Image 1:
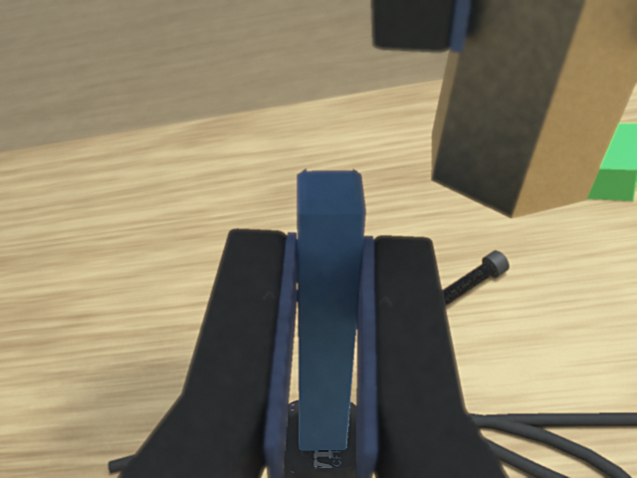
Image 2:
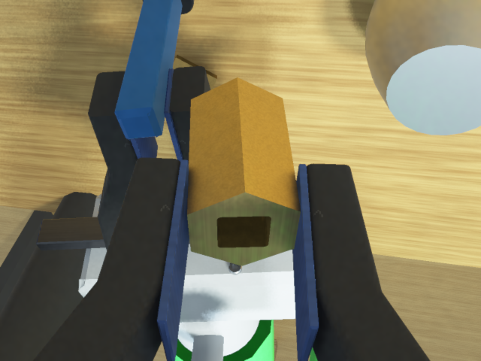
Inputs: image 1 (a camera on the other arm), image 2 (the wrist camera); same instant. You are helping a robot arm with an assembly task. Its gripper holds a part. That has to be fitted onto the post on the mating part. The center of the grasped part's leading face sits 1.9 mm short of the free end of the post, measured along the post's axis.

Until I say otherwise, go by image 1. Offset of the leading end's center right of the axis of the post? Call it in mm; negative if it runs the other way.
23.4

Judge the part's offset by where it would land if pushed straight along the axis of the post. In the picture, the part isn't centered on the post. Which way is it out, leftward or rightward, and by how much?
Rightward, 23.4 mm

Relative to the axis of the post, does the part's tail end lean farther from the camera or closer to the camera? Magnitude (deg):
farther, 1 degree

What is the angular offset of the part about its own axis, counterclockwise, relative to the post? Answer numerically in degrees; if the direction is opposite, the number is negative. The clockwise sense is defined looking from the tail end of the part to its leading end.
-9

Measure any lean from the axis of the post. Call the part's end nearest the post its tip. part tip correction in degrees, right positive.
3

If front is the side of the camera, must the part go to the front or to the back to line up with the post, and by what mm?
To the front, 6.8 mm.

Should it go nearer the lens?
Yes
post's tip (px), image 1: (330, 184)
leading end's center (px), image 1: (503, 166)
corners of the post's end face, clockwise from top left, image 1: (302, 168), (356, 167), (360, 202), (302, 202)
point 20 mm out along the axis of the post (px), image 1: (335, 51)
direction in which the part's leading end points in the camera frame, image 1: [-0.06, 0.75, 0.66]
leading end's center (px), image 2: (236, 118)
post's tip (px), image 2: (138, 127)
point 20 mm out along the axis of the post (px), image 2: (125, 191)
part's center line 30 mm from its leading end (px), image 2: (243, 222)
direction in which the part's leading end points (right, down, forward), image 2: [-0.04, -0.74, 0.67]
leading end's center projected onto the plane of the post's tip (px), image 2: (236, 112)
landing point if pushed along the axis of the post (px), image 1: (501, 177)

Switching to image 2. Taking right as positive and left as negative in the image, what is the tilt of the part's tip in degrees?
-3°
